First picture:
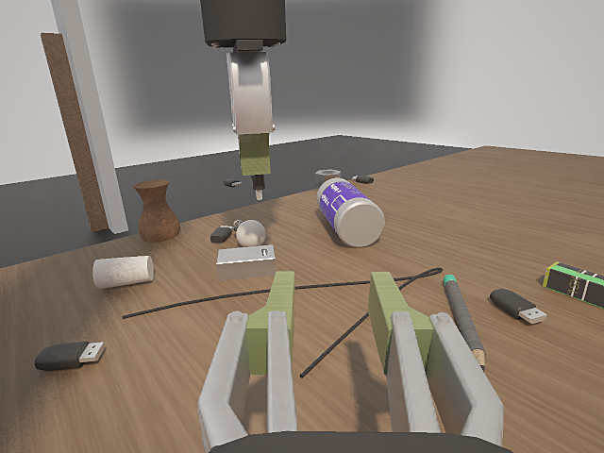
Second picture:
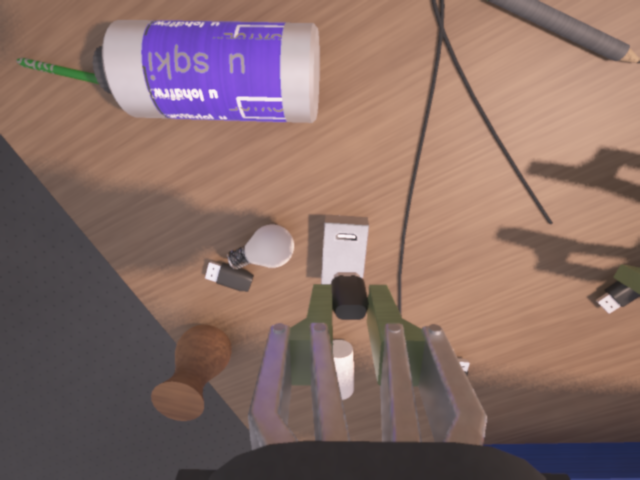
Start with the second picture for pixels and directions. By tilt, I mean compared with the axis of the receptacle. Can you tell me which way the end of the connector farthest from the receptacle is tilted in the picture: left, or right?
Right
